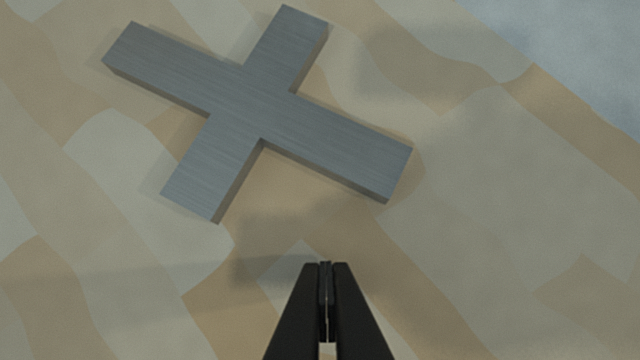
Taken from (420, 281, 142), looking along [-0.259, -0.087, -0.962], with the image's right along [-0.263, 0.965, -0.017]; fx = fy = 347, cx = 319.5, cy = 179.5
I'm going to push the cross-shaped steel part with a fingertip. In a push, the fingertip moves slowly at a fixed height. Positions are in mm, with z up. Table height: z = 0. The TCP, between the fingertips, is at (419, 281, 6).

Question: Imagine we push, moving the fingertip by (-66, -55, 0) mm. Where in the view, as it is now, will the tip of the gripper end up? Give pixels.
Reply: (243, 93)

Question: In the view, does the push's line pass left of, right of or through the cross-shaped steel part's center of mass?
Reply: Through it

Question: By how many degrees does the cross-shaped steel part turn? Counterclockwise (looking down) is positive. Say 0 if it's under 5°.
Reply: 0
